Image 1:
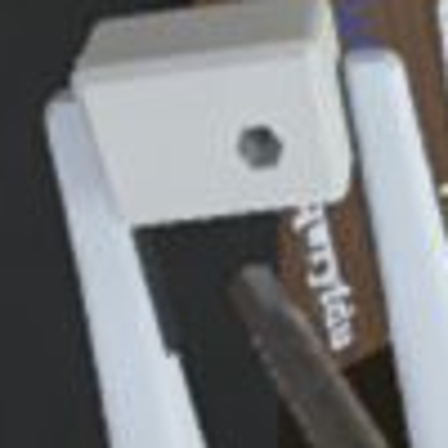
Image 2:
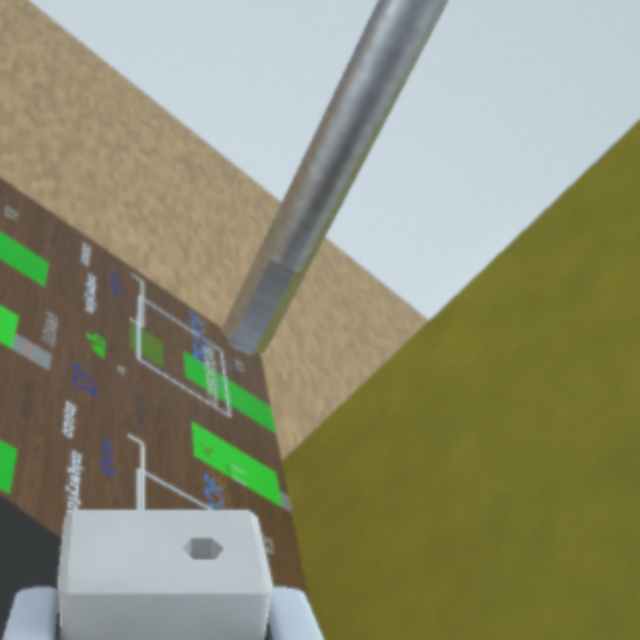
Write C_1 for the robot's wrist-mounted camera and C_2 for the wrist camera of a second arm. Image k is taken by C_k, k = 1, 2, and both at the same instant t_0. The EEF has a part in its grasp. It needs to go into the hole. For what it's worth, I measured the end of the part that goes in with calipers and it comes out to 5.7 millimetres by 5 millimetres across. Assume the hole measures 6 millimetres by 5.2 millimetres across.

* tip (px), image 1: [253, 288]
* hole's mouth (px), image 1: [259, 147]
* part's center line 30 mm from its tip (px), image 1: [332, 419]
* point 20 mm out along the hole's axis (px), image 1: [240, 227]
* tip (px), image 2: [241, 344]
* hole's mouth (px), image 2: [203, 548]
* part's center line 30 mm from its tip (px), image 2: [388, 50]
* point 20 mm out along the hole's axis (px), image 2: [213, 421]
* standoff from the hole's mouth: 30.8 mm
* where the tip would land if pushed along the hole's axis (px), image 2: [220, 556]
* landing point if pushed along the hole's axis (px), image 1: [281, 160]
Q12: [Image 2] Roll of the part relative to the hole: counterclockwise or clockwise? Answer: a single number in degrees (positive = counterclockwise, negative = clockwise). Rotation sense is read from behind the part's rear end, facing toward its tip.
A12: -12
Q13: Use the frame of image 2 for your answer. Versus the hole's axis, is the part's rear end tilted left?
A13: no
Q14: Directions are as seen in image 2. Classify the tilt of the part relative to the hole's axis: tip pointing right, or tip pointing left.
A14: left
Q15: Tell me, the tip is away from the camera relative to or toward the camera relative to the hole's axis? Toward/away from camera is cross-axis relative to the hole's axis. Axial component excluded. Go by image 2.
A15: toward
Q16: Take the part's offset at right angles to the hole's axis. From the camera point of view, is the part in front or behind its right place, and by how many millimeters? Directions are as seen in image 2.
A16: In front, 1.5 mm
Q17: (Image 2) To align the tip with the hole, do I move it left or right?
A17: left
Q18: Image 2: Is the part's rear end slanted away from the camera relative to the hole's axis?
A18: yes
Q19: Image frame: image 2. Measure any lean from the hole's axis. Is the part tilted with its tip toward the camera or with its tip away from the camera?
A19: It's tilted 3° with its tip toward the camera.
